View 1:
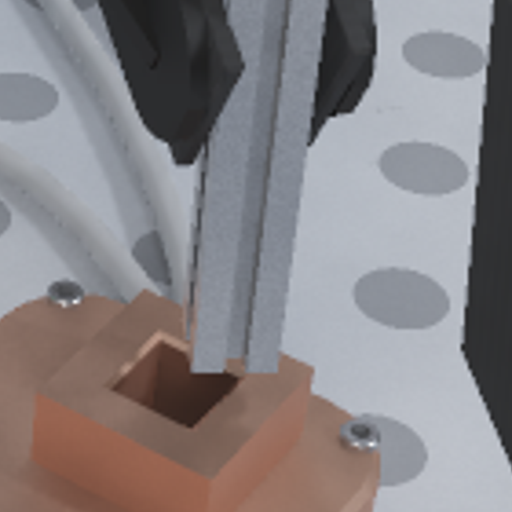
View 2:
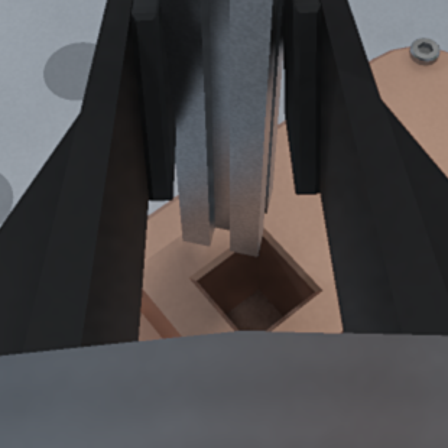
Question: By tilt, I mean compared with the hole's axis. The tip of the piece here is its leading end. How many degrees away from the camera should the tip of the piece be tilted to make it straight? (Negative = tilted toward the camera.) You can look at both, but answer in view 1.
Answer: 2°
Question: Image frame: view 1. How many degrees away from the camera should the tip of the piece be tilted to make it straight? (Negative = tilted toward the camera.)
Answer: 2°
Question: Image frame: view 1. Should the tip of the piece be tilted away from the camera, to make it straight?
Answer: Yes
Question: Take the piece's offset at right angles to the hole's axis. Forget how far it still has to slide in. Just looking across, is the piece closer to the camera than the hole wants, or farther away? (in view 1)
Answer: closer
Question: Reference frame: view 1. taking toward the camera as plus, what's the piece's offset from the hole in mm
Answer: +3.5 mm
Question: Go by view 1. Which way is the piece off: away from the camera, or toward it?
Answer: toward
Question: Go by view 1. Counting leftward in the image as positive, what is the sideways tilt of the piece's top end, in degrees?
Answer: 2°
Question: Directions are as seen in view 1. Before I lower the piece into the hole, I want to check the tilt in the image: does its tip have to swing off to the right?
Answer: No
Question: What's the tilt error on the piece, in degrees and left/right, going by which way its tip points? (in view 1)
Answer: 2° right
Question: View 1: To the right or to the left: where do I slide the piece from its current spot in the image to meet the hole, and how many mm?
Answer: To the left, 5.6 mm
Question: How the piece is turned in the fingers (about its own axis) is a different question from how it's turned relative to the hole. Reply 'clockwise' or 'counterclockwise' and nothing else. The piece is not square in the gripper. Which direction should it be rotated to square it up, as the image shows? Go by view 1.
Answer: counterclockwise
